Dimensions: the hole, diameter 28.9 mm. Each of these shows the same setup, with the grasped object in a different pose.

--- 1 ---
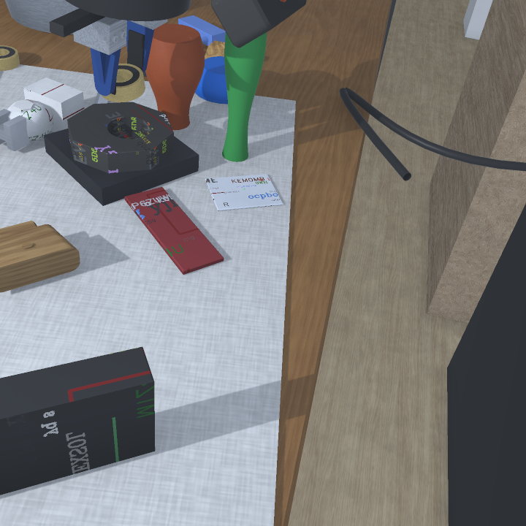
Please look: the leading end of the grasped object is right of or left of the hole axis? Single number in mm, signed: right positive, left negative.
-3.4
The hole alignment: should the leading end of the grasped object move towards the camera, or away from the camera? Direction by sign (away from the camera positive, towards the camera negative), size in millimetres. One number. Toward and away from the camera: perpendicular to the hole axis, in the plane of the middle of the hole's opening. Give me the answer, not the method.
-3.4
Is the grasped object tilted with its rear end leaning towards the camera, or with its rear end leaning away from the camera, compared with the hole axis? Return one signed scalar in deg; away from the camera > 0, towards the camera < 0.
-7
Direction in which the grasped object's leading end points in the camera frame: [-0.01, 0.65, 0.76]

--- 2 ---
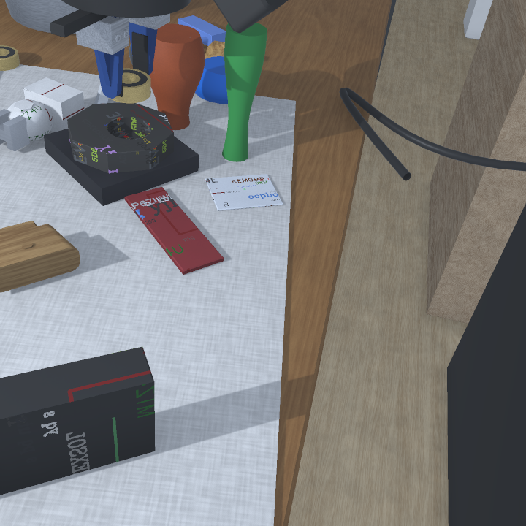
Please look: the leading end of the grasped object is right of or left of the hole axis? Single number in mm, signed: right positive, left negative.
0.0
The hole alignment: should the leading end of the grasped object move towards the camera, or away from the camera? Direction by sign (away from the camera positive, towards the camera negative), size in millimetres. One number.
0.0
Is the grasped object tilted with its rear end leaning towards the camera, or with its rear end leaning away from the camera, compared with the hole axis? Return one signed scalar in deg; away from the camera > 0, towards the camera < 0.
0
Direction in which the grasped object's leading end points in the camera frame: [-0.11, 0.75, 0.65]

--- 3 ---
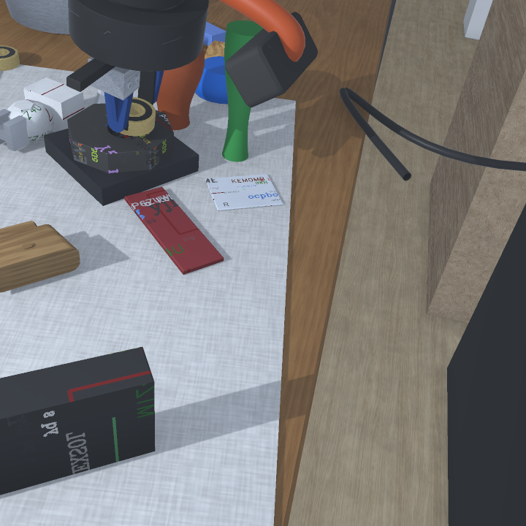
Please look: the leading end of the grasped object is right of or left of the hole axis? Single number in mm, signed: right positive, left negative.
2.0
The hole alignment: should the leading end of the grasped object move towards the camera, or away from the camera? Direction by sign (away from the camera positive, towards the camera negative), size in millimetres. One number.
5.6
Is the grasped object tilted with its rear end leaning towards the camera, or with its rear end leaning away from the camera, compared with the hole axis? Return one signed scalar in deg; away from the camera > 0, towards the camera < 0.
-7
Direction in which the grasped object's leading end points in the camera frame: [-0.20, 0.66, 0.73]
